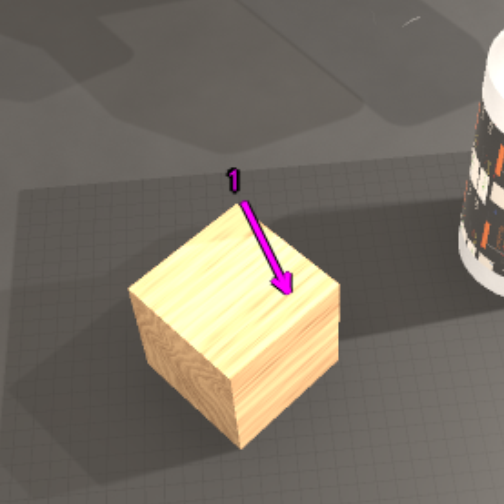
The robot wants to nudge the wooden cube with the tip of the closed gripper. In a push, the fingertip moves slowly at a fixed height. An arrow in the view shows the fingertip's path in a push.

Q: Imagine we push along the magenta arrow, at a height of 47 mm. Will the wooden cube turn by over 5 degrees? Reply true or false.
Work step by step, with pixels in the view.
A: The push goes from [244, 203] to [287, 290].
In the view, it goes mostly down.
The center of mass is at [238, 326]. Projected to the push's height, it's at [236, 305].
The push's line passes right of the center of mass.
Pushing down, right of the center of mass, turns it clockwise.
Answer: true
